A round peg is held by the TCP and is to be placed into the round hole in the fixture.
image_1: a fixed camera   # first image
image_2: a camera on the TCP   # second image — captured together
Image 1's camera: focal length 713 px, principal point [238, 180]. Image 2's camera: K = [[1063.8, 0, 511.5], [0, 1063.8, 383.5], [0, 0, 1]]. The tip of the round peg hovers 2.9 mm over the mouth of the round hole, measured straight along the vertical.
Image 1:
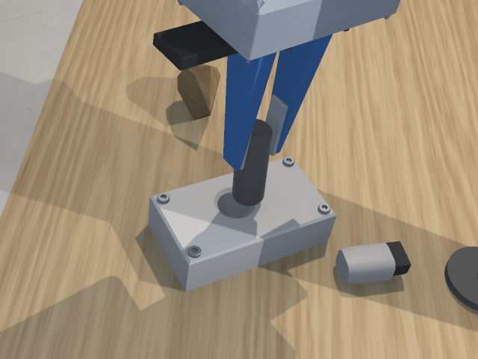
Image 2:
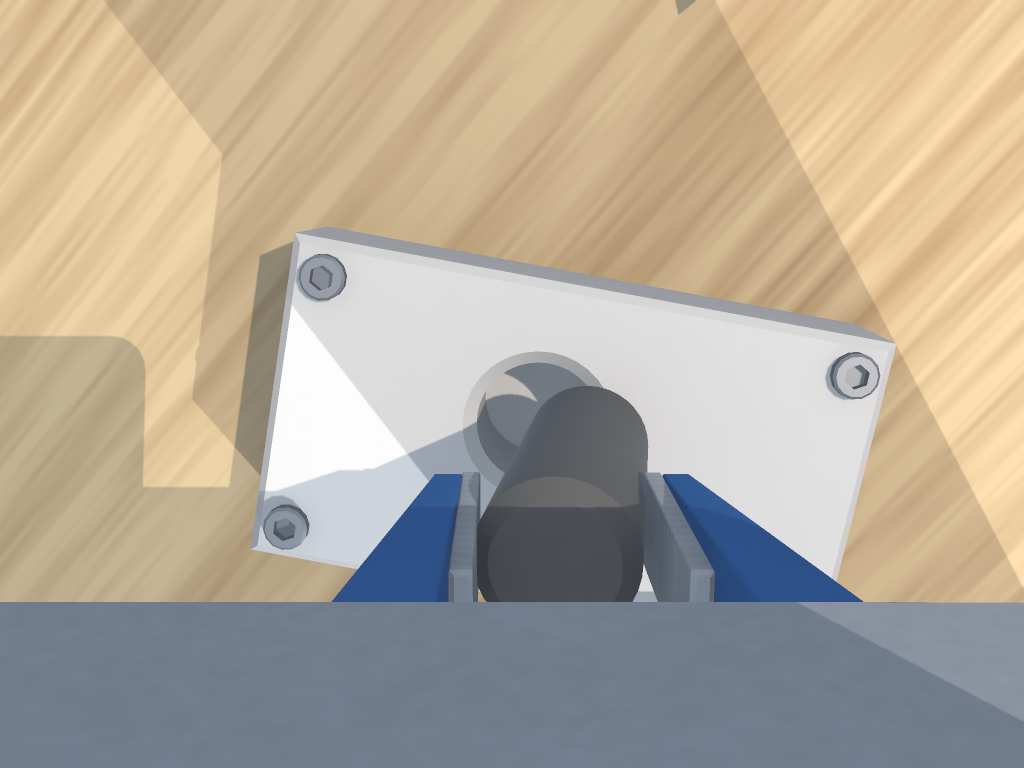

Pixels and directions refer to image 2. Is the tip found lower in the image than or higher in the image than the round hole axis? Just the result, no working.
Lower

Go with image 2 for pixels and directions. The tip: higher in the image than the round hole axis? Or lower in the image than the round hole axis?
Lower

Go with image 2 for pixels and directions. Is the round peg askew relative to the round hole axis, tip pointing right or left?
Right

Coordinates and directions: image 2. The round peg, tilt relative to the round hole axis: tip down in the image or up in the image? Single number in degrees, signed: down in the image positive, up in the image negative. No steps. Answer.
0

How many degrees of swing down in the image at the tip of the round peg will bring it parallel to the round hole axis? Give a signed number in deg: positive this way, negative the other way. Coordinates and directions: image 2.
0
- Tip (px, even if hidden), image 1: [247, 195]
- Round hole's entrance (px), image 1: [234, 202]
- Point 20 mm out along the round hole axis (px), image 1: [239, 177]
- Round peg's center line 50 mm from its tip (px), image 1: [254, 131]
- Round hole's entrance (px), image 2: [538, 426]
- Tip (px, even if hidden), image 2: [588, 441]
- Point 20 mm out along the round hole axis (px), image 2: [535, 460]
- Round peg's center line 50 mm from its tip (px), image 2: [556, 559]
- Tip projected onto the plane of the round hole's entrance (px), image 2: [587, 437]
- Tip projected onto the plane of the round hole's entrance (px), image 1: [247, 199]

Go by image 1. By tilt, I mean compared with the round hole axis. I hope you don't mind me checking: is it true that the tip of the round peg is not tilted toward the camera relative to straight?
Yes

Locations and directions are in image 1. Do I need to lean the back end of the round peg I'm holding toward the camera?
No.

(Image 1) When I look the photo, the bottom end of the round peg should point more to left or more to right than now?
left
